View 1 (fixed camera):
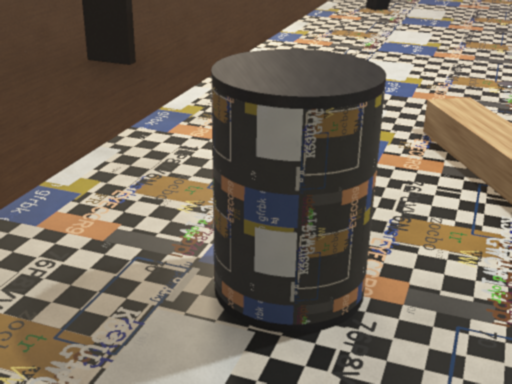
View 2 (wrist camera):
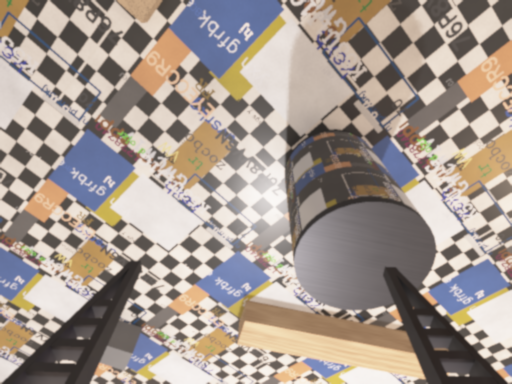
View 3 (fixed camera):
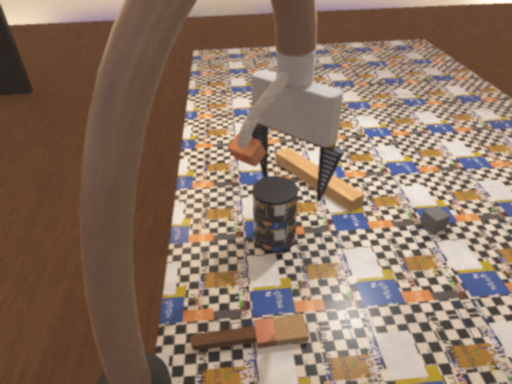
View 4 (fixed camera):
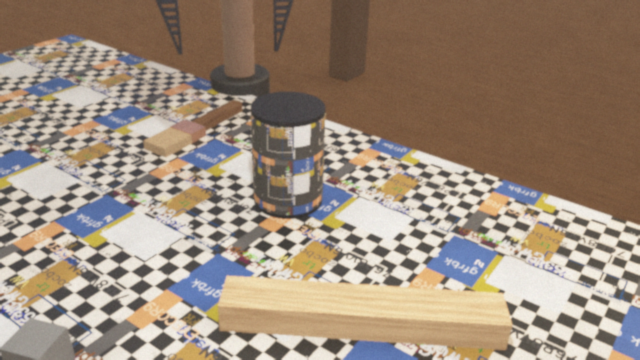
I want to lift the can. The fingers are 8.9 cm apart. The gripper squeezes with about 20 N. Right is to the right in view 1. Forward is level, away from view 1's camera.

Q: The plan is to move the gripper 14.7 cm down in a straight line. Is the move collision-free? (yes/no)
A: no
